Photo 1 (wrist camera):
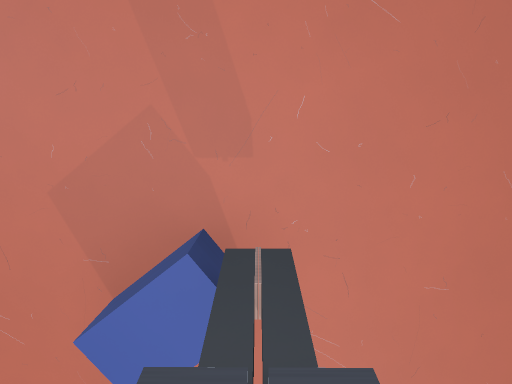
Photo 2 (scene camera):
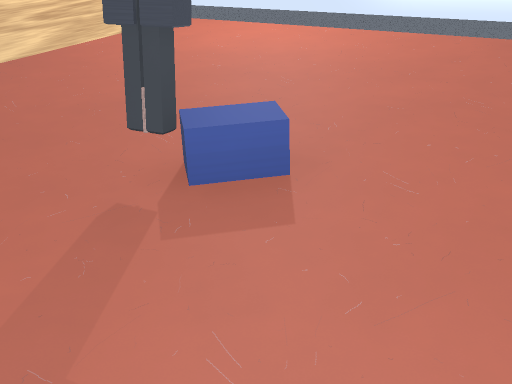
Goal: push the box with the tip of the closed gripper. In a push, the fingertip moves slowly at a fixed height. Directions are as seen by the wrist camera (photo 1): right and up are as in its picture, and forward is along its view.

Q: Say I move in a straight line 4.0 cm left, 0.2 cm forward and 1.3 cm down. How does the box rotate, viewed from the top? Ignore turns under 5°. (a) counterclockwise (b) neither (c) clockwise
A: a
